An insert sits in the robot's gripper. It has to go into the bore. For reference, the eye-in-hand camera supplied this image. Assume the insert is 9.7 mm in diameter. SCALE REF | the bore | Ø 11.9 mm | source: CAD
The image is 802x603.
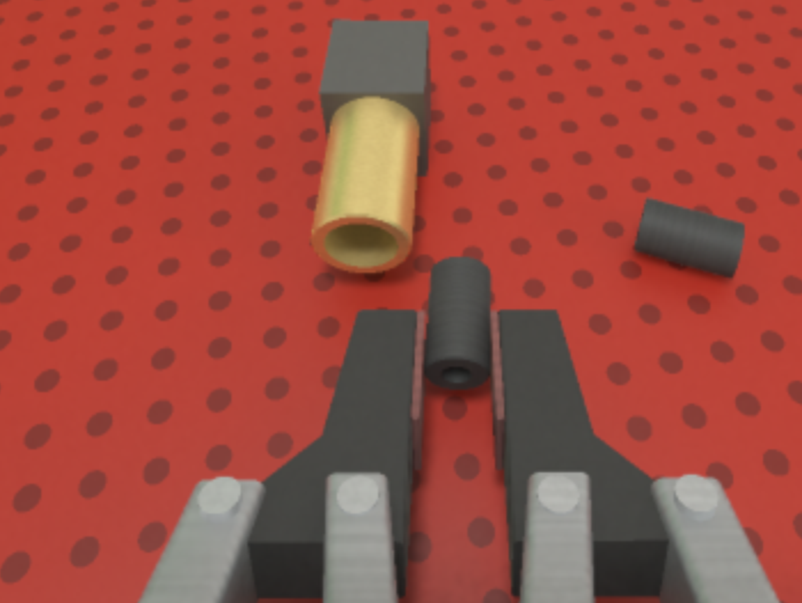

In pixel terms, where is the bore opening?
(361, 245)
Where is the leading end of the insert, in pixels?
(460, 274)
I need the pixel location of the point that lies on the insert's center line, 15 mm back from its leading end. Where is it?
(457, 362)
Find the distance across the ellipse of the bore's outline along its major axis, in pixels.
74 px
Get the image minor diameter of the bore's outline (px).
43 px
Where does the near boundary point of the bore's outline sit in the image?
(360, 223)
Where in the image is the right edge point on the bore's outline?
(398, 247)
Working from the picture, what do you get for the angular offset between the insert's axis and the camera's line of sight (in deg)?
56°
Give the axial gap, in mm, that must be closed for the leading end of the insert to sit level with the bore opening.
3.1 mm
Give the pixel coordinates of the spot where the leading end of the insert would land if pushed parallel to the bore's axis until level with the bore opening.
(460, 257)
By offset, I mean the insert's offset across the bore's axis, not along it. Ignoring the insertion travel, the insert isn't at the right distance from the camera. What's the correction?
Bring it closer to the camera.
